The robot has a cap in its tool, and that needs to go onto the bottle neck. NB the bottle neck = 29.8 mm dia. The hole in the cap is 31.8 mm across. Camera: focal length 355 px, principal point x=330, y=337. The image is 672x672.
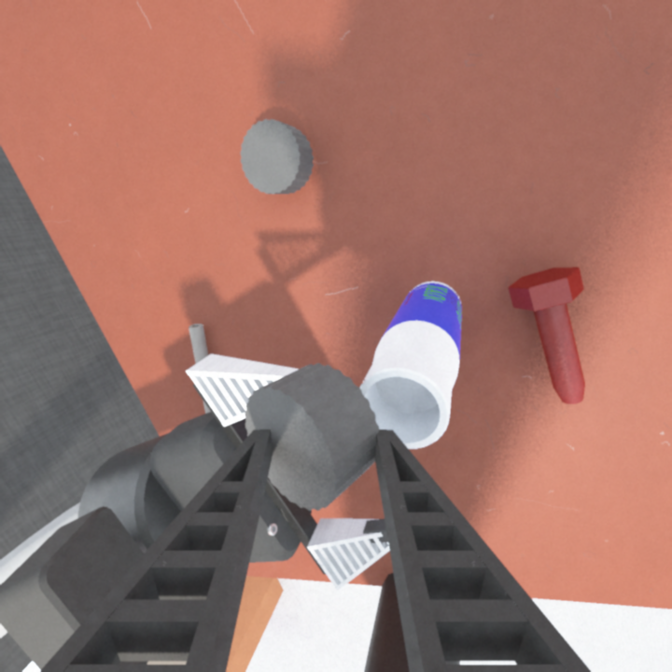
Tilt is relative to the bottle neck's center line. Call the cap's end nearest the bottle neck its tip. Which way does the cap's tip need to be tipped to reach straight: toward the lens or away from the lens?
Away from the lens, by 7°.

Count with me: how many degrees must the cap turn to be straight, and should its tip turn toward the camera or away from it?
7 degrees, away from the camera.

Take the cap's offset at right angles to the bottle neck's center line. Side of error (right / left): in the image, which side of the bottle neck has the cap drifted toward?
Left

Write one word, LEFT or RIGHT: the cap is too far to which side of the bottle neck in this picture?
LEFT

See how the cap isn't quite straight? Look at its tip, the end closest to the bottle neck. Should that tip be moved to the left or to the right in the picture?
Left

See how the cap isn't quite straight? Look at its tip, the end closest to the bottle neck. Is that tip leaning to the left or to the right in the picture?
Right

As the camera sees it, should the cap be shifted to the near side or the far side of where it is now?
the near side

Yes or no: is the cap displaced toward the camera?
No

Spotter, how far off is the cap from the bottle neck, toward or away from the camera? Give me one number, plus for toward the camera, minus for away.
-8.0 mm
